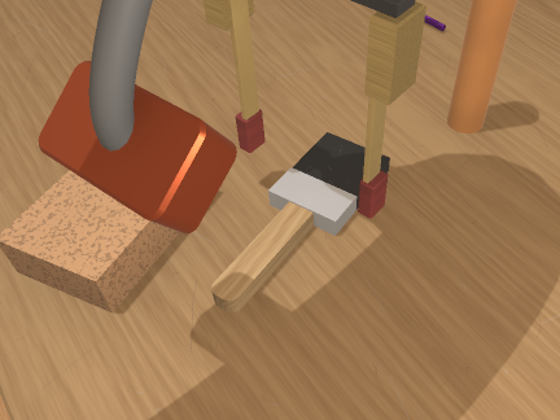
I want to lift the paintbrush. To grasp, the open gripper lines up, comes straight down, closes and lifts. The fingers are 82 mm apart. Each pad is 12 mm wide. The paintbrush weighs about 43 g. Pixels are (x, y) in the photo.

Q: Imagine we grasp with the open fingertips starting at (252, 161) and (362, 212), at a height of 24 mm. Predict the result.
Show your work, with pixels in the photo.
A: Way in: clear.
Between the pads: nothing. They close 11 mm short of it.
Answer: The fingers miss it, and close on air.
